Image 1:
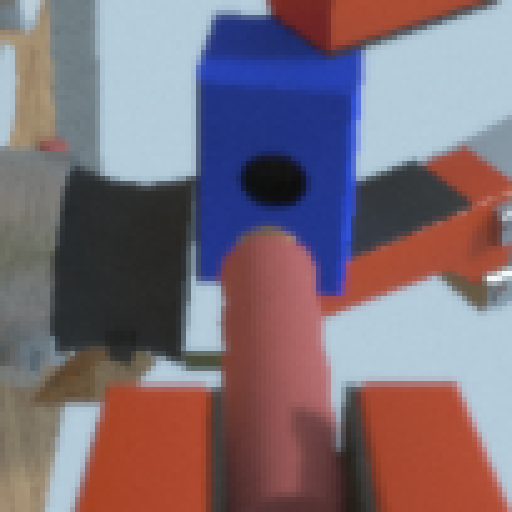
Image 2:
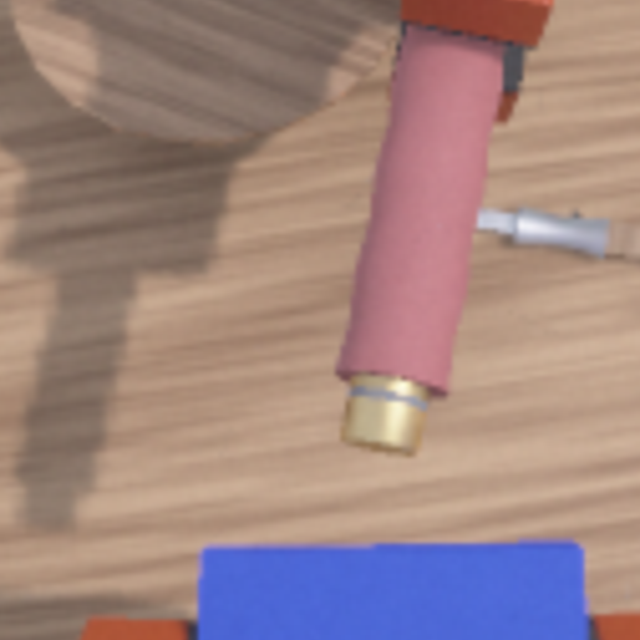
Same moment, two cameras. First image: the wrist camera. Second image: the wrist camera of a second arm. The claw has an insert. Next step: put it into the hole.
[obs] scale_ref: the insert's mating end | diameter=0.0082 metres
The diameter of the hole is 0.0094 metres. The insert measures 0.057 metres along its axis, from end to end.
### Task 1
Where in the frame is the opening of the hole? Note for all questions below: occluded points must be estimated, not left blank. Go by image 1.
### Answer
(273, 181)
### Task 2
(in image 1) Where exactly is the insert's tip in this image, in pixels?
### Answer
(266, 253)
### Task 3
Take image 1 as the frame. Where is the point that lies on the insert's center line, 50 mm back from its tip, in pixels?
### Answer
(283, 495)
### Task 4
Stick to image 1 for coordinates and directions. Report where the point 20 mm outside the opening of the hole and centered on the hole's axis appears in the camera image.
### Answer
(253, 275)
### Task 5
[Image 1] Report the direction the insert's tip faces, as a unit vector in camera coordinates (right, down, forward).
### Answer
[0.02, -0.32, 0.95]
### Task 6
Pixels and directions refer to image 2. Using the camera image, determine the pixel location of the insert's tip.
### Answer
(378, 447)
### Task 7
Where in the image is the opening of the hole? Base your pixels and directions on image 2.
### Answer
(410, 563)
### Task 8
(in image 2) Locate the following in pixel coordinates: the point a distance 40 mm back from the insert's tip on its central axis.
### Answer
(446, 87)
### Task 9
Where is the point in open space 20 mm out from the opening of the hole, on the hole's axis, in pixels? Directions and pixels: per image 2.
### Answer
(405, 373)
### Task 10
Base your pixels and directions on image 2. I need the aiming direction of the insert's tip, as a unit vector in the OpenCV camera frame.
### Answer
[-0.20, 0.95, -0.22]
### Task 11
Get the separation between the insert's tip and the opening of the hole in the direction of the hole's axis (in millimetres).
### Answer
11.9 mm
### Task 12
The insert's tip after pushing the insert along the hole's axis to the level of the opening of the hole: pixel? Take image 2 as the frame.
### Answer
(380, 562)
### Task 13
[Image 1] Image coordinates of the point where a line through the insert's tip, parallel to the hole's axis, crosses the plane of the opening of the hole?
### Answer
(277, 199)
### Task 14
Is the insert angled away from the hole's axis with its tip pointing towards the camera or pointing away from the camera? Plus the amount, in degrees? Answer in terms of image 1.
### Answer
away, 12.9°
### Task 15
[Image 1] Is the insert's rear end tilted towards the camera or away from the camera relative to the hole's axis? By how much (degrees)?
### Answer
towards, 12.9°
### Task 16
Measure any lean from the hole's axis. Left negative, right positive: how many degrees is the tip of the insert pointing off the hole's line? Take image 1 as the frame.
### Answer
-7.2°
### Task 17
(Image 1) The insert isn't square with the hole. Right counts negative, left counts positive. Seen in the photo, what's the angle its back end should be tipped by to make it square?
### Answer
7.2°
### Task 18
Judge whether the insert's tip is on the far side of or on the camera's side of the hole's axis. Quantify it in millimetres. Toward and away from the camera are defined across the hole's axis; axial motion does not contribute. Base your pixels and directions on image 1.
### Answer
far side, 2.9 mm
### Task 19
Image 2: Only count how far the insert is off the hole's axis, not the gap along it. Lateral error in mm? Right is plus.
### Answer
-3.0 mm
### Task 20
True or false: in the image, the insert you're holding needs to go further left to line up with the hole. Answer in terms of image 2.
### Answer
False
